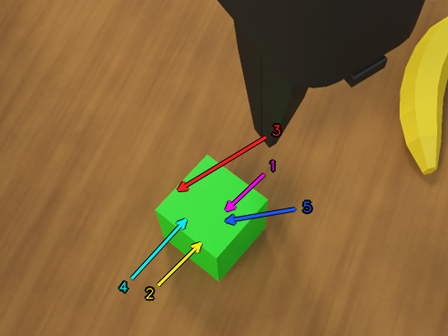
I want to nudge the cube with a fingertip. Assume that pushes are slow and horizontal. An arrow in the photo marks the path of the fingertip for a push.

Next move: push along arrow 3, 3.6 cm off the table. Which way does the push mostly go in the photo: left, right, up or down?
left

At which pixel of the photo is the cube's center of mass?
[213, 219]

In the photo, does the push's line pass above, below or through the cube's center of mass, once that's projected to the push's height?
Above it

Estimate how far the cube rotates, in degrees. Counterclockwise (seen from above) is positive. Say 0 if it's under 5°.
41
